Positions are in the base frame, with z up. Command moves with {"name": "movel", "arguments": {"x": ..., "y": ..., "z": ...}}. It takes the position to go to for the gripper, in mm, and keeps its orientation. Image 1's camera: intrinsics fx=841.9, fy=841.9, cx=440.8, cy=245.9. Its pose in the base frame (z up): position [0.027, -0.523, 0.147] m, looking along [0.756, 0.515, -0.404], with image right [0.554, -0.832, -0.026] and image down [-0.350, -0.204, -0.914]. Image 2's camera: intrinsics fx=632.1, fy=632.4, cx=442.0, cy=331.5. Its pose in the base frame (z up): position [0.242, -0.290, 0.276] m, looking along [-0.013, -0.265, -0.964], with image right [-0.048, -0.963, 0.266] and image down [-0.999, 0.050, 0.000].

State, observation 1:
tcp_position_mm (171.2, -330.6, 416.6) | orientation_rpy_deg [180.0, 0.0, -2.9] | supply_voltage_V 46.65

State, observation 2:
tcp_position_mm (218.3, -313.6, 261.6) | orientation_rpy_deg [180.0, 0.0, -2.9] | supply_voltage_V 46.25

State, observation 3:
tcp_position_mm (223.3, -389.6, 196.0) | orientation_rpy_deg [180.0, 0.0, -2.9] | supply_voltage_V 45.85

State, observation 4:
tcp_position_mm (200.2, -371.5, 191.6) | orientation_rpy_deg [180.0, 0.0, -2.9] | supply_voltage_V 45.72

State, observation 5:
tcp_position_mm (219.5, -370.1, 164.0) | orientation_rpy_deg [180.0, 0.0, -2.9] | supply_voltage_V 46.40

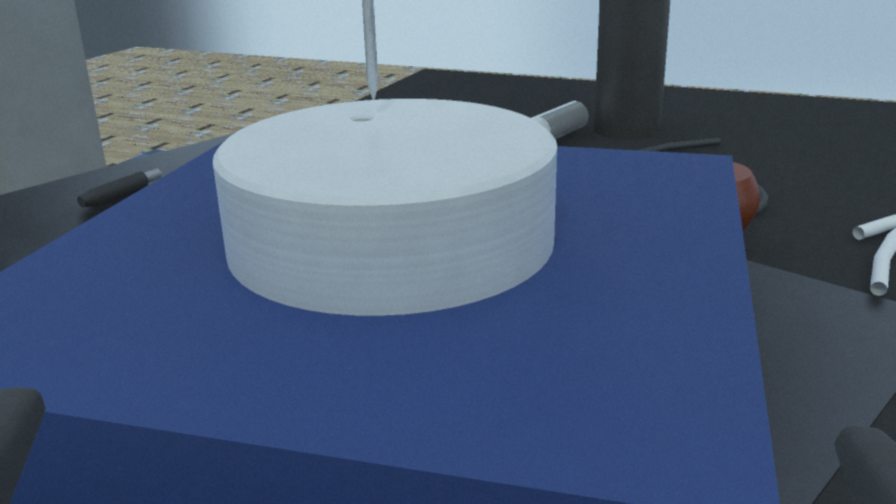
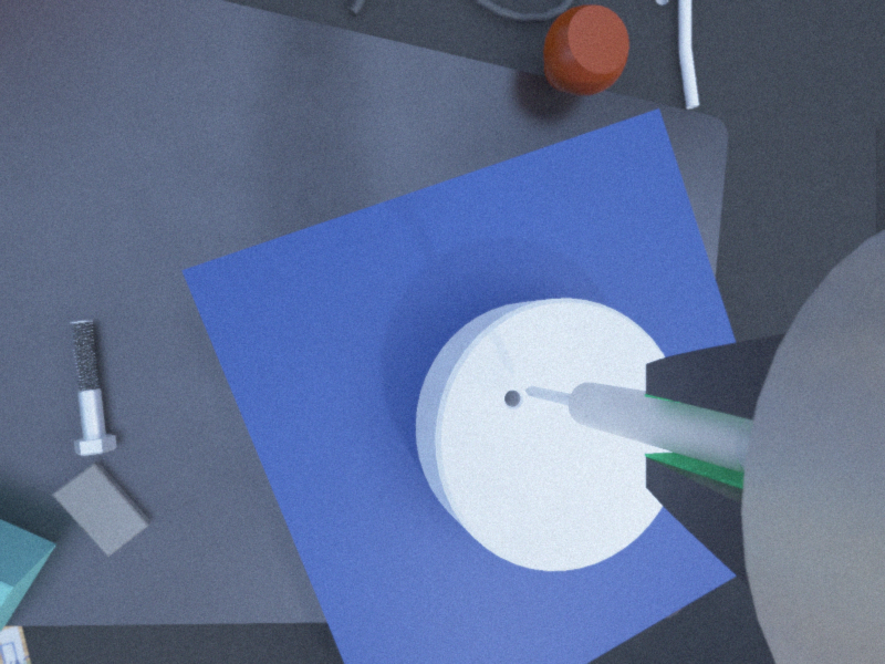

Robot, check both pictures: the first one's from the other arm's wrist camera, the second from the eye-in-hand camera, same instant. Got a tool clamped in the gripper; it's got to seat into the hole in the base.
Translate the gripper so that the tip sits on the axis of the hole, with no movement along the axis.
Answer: {"name": "movel", "arguments": {"x": 216.3, "y": -367.8, "z": 164.0}}
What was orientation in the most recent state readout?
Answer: [180.0, 0.0, -2.9]
